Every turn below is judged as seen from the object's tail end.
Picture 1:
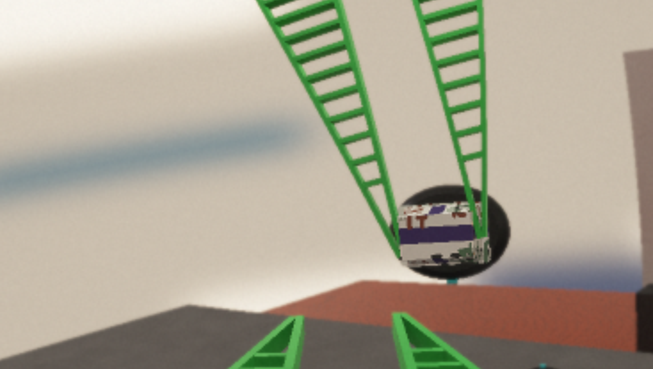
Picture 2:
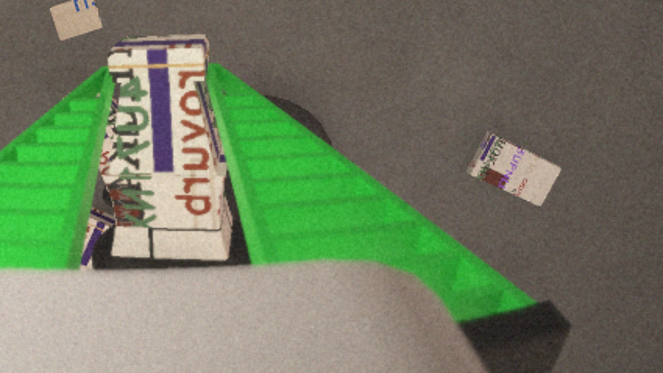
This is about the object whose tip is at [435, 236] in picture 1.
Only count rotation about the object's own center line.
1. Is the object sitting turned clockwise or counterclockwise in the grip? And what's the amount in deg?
10° counterclockwise

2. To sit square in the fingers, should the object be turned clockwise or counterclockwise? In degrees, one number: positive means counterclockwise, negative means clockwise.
-10
